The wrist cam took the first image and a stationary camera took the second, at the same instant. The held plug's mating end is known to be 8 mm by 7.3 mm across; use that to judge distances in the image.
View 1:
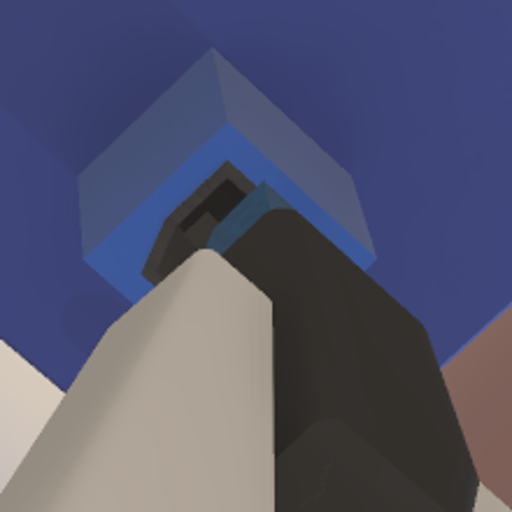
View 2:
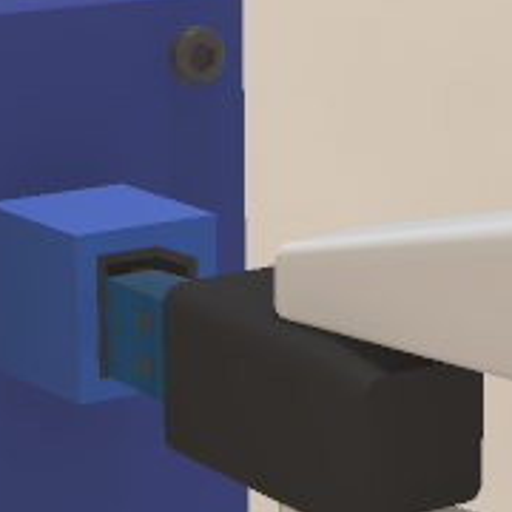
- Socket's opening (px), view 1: (230, 259)
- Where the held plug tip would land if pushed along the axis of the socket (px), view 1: (262, 236)
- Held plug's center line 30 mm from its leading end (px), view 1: (317, 477)
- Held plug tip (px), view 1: (267, 259)
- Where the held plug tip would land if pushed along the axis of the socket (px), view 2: (121, 309)
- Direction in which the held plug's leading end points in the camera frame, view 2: [-0.62, -0.24, 0.75]
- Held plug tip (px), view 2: (146, 319)
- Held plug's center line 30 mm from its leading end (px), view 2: (367, 415)
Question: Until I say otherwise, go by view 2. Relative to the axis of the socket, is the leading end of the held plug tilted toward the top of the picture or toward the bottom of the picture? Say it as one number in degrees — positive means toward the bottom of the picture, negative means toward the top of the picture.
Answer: -1
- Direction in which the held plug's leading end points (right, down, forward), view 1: [-0.09, -0.36, 0.93]
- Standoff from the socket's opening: 4 mm
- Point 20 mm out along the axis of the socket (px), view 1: (257, 400)
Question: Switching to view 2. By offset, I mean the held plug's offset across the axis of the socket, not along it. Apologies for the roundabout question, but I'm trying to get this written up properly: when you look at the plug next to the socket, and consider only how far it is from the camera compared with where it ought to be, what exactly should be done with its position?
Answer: Move it farther from the camera
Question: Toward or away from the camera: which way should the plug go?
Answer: Away from the camera
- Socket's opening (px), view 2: (148, 308)
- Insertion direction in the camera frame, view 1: [-0.09, -0.38, 0.92]
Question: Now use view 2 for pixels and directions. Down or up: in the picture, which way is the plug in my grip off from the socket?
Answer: down
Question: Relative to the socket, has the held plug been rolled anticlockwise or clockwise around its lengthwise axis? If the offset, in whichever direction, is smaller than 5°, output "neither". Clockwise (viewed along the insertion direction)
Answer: neither
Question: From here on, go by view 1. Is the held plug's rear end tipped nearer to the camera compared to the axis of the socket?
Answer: Yes
